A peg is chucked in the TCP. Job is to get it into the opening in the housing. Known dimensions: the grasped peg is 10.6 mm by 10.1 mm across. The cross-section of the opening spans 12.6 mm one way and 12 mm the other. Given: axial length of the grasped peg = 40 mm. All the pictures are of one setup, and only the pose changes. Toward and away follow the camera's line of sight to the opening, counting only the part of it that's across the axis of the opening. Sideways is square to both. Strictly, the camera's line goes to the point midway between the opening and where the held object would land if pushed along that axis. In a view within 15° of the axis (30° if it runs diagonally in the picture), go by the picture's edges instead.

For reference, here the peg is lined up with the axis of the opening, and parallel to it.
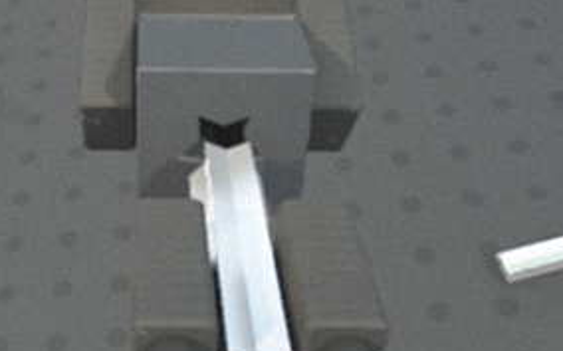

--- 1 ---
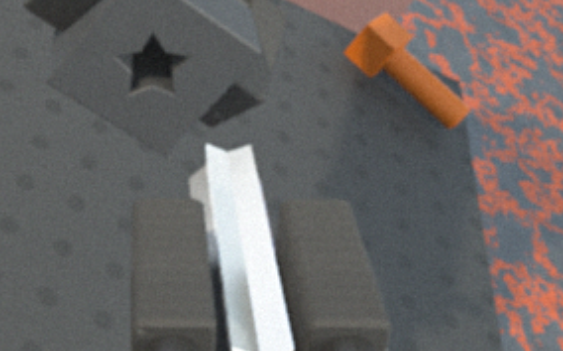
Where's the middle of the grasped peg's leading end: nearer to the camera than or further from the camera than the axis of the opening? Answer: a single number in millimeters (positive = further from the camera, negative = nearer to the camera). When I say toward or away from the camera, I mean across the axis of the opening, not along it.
4.4
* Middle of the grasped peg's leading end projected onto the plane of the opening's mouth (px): [213, 84]

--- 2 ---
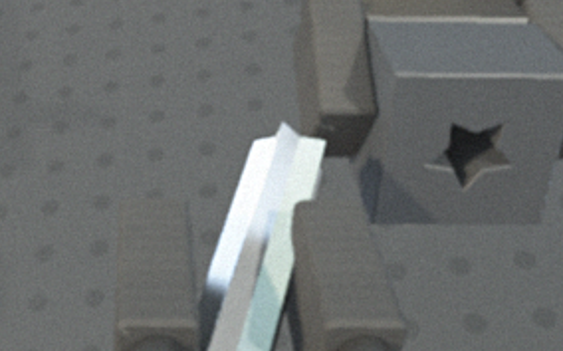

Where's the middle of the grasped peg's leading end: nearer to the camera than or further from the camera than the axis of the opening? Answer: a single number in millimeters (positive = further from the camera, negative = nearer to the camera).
-13.8
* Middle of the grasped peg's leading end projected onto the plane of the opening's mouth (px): [291, 140]

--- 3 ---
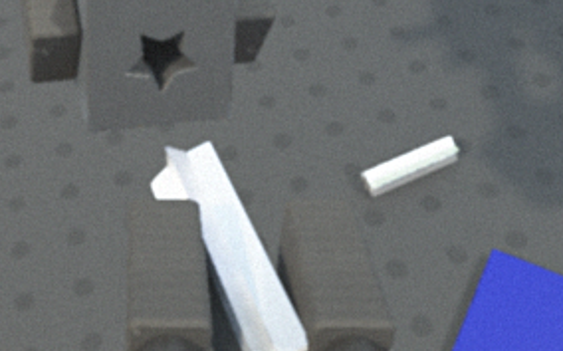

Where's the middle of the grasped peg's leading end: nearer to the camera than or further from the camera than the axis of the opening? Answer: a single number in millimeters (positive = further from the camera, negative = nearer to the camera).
1.7
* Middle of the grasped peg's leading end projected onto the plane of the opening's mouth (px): [146, 76]

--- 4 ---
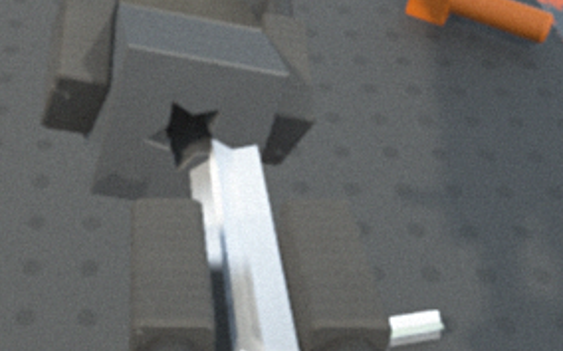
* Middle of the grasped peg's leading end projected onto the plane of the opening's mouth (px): [214, 129]
